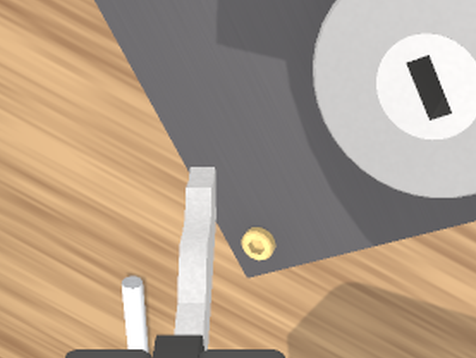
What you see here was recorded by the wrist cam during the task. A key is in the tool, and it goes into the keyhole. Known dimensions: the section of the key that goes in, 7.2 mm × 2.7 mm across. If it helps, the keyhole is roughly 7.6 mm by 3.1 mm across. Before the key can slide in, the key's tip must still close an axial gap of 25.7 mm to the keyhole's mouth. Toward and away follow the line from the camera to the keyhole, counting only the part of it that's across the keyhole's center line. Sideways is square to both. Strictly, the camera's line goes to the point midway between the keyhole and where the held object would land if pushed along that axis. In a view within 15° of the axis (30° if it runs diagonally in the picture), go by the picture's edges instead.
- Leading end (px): (203, 174)
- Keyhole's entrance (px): (429, 88)
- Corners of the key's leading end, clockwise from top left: (190, 166), (215, 166), (216, 183), (191, 183)
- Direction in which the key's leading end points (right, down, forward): [0.00, -0.78, 0.62]
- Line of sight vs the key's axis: 37°
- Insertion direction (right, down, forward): [0.35, -0.66, 0.67]
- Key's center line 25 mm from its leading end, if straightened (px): (97, 305)
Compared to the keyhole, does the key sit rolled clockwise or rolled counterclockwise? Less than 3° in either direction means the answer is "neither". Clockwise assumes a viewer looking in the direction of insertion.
Clockwise
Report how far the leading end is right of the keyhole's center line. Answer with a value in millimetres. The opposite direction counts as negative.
-15.3
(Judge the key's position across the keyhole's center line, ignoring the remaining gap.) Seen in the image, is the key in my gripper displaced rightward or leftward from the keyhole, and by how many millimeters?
Leftward, 15.3 mm
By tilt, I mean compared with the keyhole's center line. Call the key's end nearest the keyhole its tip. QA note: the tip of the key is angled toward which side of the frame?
Left
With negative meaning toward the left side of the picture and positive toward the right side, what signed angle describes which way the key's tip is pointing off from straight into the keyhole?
-21°
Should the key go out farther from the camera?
No
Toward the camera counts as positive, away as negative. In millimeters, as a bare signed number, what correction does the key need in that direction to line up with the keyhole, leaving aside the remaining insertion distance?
10.5
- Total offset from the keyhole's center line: 18.5 mm
